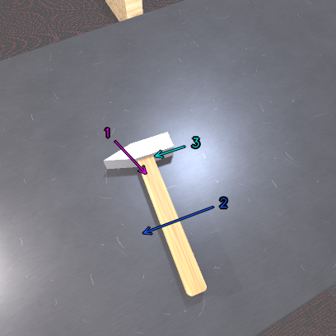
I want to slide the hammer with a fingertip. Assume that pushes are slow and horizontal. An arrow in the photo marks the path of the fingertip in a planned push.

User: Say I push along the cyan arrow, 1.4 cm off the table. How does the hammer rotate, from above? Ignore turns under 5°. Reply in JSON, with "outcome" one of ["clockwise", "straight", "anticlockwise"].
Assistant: {"outcome": "straight"}

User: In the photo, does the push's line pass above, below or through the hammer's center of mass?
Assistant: Through it

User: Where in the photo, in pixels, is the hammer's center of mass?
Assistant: [147, 158]

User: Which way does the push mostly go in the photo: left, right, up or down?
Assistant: left

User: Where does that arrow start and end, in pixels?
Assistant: From [184, 146] to [155, 156]
